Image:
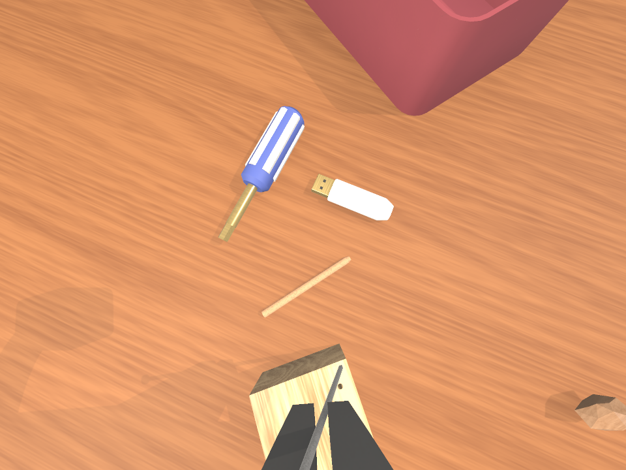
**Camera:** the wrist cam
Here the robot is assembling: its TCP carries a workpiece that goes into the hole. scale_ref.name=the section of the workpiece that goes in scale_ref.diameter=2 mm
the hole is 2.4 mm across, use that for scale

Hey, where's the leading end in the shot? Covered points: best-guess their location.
(341, 365)

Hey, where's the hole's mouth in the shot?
(340, 386)

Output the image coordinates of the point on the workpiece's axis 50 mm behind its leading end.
(316, 436)

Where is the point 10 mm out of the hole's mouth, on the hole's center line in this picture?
(343, 396)

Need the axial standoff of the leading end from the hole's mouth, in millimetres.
1.9 mm

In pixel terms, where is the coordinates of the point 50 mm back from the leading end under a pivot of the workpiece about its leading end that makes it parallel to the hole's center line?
(364, 431)

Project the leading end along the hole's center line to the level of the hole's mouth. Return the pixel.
(341, 363)

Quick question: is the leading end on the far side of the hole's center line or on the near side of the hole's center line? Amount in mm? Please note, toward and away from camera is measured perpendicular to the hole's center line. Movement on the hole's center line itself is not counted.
near side, 9.0 mm

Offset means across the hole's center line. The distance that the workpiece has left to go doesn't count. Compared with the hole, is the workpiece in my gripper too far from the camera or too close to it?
It's too close to the camera.

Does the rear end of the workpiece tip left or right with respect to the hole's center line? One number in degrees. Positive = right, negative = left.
-14.3

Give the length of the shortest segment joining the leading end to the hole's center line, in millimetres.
9.6 mm
